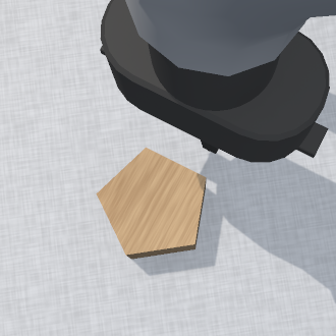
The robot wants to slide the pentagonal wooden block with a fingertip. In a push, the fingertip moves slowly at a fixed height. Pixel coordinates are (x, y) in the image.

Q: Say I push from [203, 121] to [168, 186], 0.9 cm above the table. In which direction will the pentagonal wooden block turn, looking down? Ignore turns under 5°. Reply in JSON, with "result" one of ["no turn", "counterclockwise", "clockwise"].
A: {"result": "no turn"}

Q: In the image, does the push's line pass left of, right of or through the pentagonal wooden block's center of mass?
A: Through it

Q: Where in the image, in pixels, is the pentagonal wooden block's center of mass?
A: [155, 207]

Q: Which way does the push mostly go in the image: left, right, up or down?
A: down
